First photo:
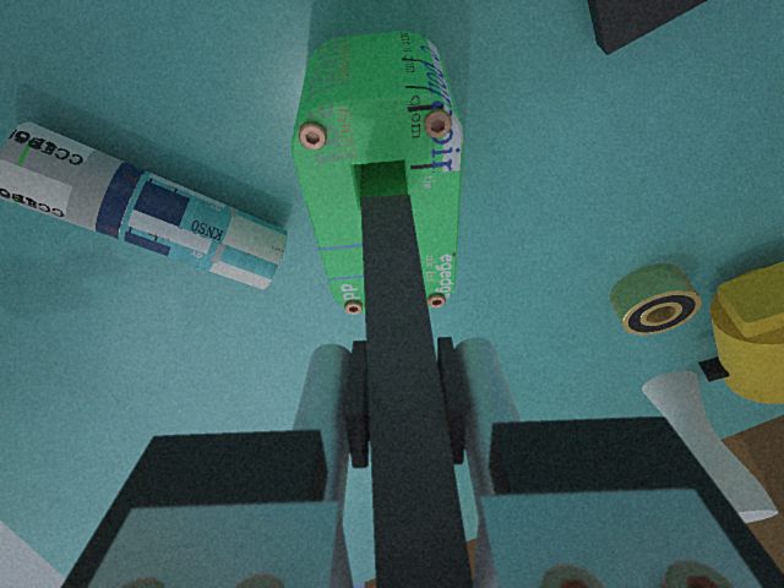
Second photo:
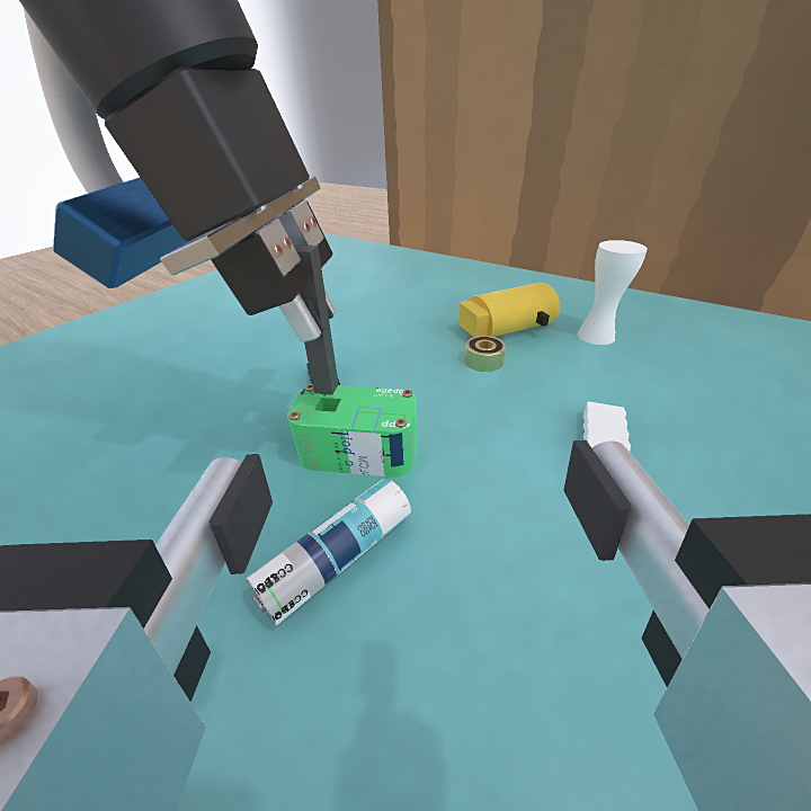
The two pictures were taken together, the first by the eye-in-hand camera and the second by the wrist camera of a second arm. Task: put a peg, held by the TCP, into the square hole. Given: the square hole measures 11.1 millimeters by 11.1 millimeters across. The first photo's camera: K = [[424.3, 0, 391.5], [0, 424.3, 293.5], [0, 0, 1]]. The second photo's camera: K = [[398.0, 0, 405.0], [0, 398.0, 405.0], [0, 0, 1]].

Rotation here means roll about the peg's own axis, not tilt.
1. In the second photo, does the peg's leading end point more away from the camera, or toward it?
Away
